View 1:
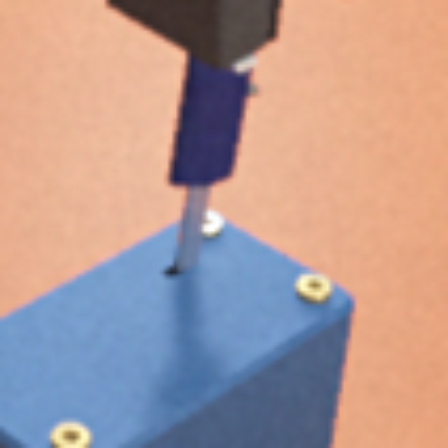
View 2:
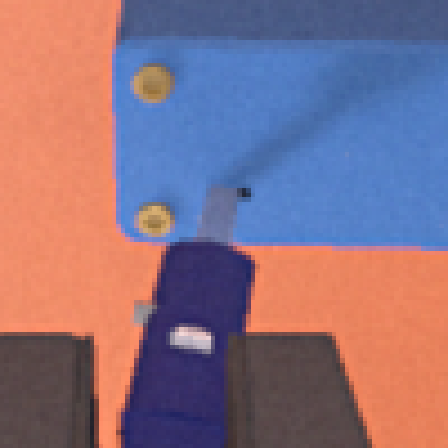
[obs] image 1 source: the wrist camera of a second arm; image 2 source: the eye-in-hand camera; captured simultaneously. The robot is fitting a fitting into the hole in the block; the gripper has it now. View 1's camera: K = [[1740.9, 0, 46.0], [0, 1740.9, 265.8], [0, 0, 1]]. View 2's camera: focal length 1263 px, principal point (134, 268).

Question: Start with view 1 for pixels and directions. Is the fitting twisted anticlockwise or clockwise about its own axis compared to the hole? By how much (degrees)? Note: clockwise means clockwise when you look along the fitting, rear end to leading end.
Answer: Hard to tell from this view: somewhere between 25 deg clockwise and 8 deg anticlockwise. A closer look or another angle would help.
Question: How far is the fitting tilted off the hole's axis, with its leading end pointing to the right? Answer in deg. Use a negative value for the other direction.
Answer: -4
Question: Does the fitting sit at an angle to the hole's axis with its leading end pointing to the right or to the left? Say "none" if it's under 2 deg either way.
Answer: left
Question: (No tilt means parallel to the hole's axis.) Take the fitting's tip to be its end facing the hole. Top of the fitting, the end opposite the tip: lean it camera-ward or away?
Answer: Camera-ward
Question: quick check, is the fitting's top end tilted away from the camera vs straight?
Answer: yes
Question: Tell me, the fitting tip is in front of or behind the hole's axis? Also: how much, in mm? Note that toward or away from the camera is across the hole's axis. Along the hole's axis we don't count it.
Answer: behind, 1 mm
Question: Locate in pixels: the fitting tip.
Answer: (185, 265)
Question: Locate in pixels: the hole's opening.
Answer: (176, 269)
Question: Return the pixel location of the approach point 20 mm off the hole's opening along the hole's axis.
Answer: (185, 155)
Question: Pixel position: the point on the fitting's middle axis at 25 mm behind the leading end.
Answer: (211, 116)
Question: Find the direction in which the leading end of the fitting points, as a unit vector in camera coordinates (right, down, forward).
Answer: [-0.10, 0.84, 0.54]
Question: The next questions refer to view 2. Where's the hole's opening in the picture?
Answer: (232, 193)
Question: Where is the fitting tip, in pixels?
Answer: (223, 191)
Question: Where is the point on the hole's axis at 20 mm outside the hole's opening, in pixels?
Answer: (231, 286)
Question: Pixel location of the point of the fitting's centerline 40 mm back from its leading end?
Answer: (182, 393)
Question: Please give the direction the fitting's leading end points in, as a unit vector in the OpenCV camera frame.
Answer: [0.17, -0.61, 0.77]
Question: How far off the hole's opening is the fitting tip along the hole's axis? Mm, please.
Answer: 0 mm
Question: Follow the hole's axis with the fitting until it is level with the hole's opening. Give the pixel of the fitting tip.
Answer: (223, 189)
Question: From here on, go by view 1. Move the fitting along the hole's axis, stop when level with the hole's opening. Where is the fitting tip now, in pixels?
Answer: (185, 267)
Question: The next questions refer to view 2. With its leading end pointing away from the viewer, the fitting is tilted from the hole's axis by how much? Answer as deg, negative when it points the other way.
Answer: 0
